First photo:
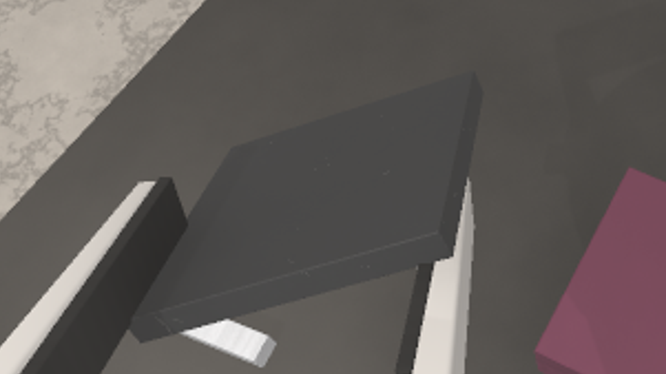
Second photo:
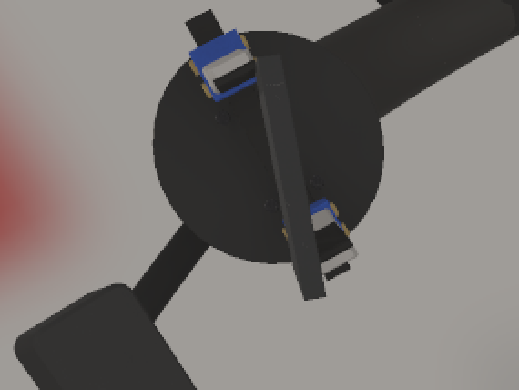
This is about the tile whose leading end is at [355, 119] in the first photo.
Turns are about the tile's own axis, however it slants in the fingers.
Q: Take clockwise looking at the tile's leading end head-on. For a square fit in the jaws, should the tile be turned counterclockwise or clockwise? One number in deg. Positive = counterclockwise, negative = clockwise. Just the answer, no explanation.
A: +18
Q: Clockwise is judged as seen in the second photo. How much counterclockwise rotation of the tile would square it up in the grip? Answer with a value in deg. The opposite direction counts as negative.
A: +18
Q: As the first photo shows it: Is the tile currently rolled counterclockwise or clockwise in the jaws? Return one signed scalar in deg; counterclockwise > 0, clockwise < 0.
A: +18
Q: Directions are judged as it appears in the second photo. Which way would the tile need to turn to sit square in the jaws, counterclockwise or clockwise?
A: counterclockwise
